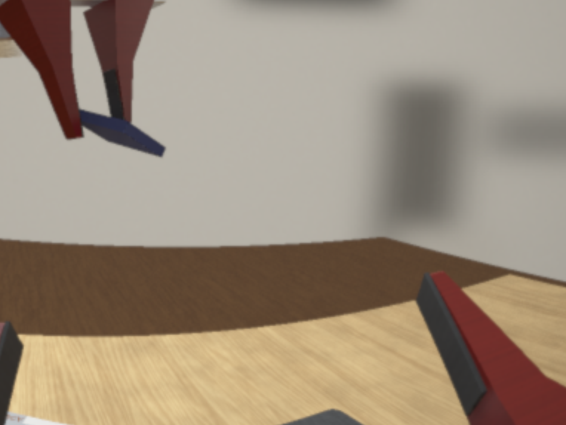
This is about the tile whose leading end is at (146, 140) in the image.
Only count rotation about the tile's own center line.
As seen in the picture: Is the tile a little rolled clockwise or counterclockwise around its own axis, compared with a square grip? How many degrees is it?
clockwise, 32°
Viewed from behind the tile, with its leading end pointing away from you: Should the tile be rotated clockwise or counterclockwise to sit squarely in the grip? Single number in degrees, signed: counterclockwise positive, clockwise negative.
-32
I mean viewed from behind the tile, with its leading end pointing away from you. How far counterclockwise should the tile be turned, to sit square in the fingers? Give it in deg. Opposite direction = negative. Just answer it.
-32
